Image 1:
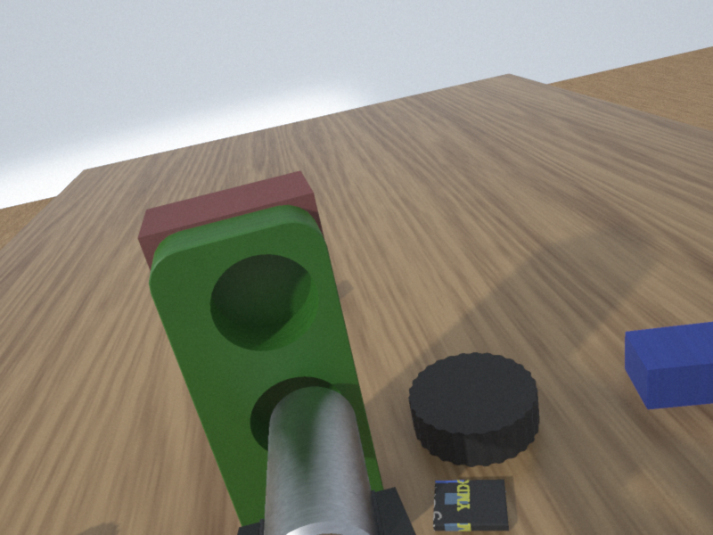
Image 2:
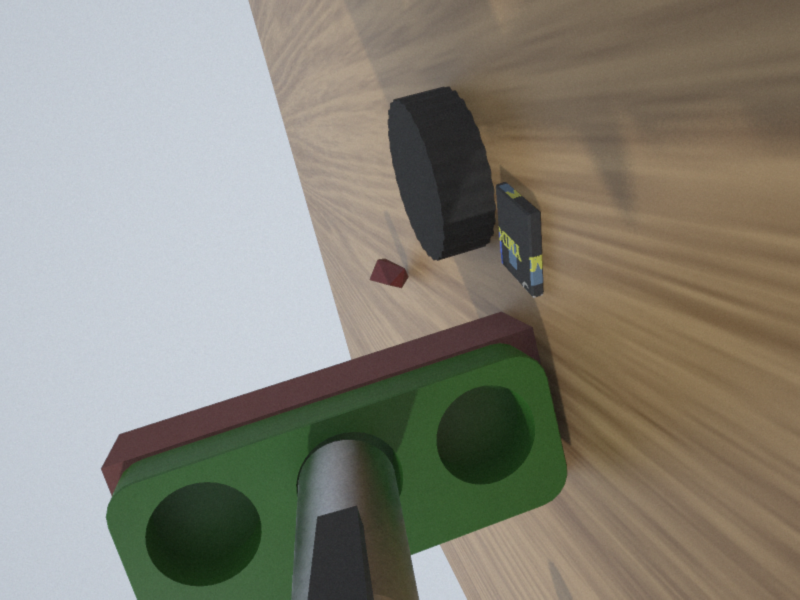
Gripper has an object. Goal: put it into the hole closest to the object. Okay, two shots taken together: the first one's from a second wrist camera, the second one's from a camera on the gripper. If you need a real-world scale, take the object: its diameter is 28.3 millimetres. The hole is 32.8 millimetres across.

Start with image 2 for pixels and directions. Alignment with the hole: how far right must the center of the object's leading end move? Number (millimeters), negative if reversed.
0.7

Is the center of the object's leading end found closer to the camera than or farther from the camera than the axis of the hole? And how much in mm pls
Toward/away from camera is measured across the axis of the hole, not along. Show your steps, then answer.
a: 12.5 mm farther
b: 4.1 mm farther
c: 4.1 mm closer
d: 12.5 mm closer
Image 2: tip at (347,480), hole at (350,483)
Image 1: tip at (312,422), hole at (299,418)
Let g be the gap along the axis, d the offset away from image 2's camera, and s the offset to the right in image 2
s ≈ -0.7 mm
In image 2 it looks -1.2 mm out along the axis: 0.45 g + 0.9 d = -1.2
In image 1 it looks 2.6 mm out along the axis: 0.62 g + 0.06 d + 0.79 s = 2.6
Solving: g = 5.5 mm, d = -4.1 mm
So: c

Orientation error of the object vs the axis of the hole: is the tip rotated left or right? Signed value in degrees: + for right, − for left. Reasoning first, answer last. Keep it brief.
Tip at (347,480)
10 mm back along its center line: (348,499)
If it were straight, that would be at (352,495)
The difference has a component of 4.9 px left
At about 3.63 px/mm, that's 4.9 / 3.63 = 1.3 mm
Its rear end leans asin(1.3 / 10) = 7° that way, so its tip points right
So: 7

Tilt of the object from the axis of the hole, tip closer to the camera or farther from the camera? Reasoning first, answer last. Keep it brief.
If it were straight, the object would be seen about 26° from end-on
It's seen about 32° from end-on
Its rear end leans 32 - 26 = 6° farther from the camera, so its tip points closer to the camera
So: closer
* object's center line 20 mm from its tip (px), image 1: (315,459)
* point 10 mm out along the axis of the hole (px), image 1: (303,437)
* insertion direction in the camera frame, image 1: [-0.23, -0.39, 0.89]
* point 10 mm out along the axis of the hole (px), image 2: (355,498)
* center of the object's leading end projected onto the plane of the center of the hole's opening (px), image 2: (344,472)
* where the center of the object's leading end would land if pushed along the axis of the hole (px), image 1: (310,412)

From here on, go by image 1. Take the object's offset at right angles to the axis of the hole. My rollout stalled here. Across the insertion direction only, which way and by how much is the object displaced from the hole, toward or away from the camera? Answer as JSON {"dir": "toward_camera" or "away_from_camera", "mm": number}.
{"dir": "toward_camera", "mm": 0.9}
